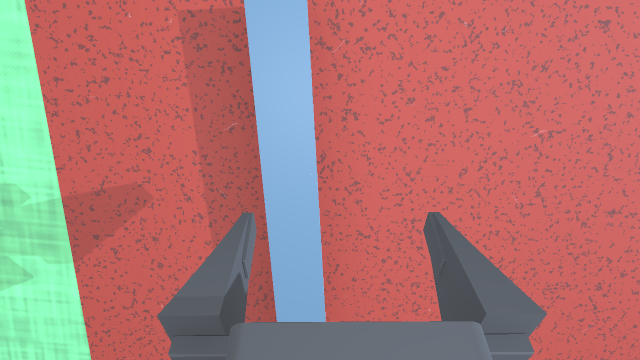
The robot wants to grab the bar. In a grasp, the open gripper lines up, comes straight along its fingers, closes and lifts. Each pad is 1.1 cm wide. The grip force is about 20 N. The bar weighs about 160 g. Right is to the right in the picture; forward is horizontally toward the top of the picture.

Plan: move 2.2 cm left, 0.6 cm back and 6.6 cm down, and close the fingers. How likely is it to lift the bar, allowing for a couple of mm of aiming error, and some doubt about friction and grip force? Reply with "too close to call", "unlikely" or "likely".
too close to call

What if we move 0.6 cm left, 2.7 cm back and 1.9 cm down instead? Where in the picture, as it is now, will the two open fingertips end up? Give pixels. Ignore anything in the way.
(250, 258) and (396, 257)

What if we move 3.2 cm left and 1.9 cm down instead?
(189, 204) and (342, 204)

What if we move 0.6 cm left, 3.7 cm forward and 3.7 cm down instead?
(249, 116) and (396, 116)

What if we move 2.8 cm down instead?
(264, 197) and (408, 196)

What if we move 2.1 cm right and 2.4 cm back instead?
(309, 273) and (471, 273)

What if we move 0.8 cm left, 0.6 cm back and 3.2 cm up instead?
(218, 277) and (427, 276)

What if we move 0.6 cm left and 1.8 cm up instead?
(231, 242) and (423, 241)

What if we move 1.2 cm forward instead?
(253, 191) and (427, 191)
